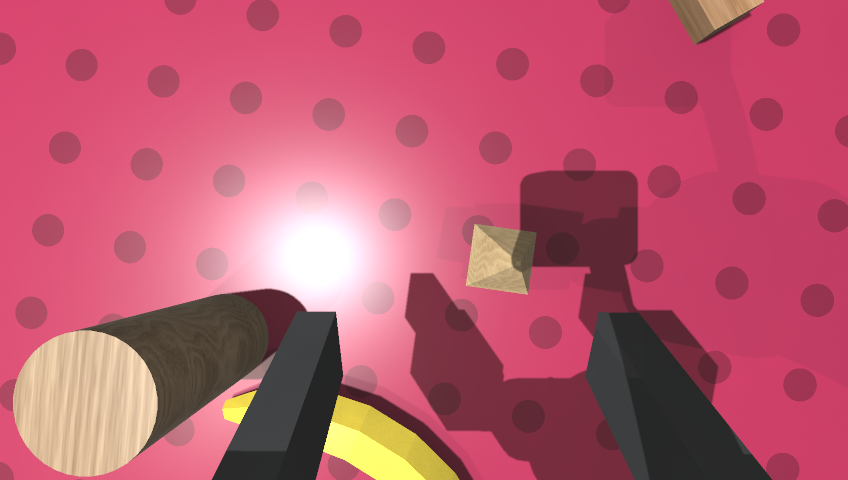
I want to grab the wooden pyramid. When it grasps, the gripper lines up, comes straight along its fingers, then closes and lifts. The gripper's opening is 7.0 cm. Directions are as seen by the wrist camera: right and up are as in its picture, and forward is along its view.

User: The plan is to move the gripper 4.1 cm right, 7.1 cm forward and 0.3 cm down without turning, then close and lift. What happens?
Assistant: The fingers miss it, and close on air.

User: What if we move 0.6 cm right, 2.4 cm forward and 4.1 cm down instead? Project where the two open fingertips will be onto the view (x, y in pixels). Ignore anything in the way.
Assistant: (373, 444) and (579, 445)

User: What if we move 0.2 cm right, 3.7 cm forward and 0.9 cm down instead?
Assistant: (365, 341) and (553, 341)

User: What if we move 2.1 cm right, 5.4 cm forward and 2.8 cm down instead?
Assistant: (418, 376) and (588, 377)
